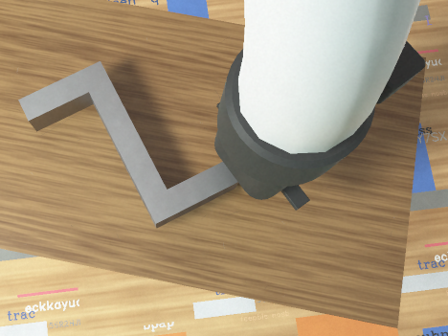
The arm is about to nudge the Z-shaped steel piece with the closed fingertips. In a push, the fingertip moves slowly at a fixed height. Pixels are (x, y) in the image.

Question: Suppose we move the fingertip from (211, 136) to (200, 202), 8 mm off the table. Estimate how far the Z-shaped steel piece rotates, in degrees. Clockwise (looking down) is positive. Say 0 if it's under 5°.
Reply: 18
